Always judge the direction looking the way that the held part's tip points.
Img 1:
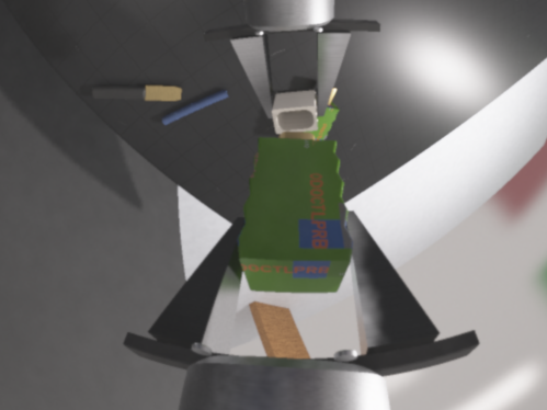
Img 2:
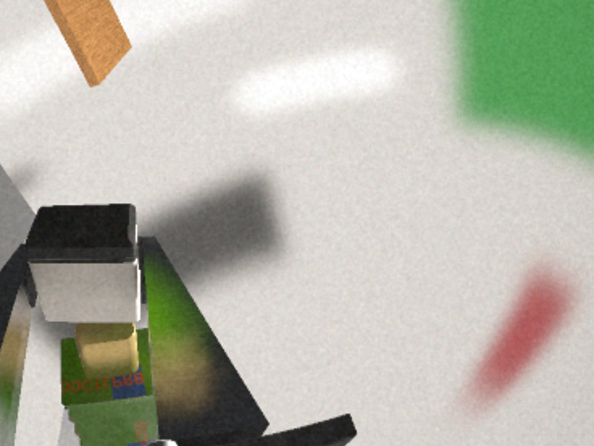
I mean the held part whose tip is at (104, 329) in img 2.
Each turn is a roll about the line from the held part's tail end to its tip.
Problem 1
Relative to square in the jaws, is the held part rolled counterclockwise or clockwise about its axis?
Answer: clockwise
